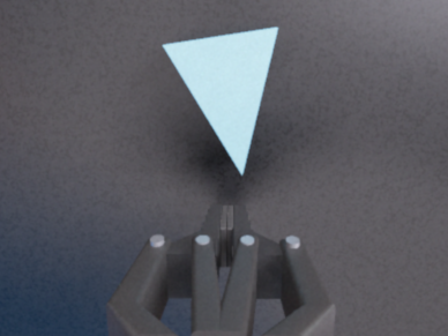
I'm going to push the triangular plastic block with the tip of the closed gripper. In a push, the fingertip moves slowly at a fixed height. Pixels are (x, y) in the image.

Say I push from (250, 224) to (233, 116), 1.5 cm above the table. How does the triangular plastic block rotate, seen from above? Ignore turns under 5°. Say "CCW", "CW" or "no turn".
no turn
